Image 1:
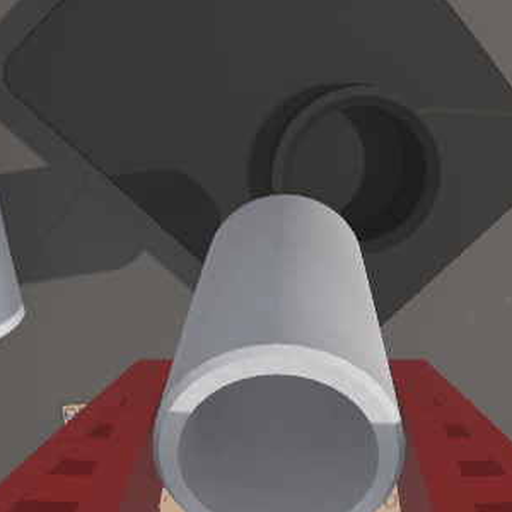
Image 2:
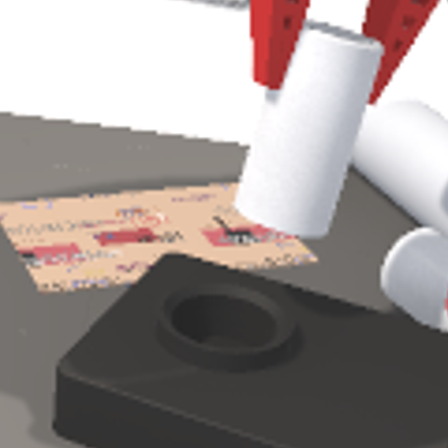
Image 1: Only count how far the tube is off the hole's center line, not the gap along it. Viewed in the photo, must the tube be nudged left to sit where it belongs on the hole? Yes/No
No
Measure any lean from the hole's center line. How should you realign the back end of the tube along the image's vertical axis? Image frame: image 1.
Tilt it up
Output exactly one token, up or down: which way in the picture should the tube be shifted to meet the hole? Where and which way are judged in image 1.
up
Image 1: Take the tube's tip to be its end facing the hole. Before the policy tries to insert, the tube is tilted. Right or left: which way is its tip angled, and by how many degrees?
Right, 11 degrees
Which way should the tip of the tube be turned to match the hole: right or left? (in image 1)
Left
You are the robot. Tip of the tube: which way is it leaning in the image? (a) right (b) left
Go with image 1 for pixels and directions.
a
